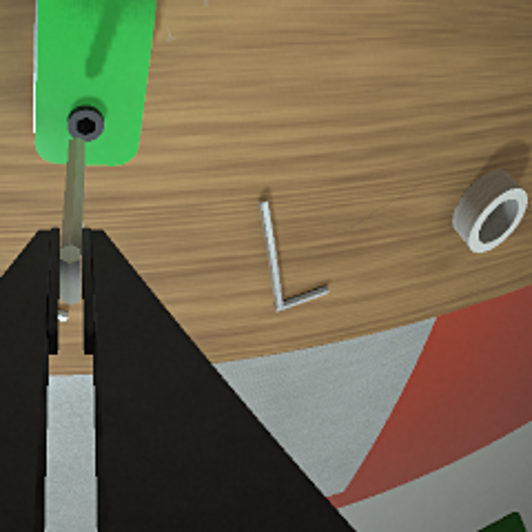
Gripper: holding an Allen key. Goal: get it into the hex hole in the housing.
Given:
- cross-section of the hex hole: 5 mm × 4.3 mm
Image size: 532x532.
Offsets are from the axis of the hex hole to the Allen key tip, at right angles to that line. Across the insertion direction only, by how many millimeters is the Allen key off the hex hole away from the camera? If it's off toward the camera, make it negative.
-1.1 mm
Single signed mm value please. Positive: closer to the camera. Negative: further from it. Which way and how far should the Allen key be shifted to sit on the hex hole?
-1.1
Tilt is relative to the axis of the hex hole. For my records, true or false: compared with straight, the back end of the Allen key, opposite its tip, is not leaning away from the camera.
False
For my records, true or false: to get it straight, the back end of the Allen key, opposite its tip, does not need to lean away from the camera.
True
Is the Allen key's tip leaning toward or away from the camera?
It's leaning toward the camera.
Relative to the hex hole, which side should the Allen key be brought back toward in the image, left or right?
Right
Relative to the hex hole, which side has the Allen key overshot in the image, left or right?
Left
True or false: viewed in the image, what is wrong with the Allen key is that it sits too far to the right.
False
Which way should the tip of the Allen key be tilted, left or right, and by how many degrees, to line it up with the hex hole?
Left, 3 degrees
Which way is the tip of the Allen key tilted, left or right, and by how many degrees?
Right, 3 degrees
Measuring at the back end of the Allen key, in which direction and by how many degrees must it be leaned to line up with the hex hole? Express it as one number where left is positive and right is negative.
-3°
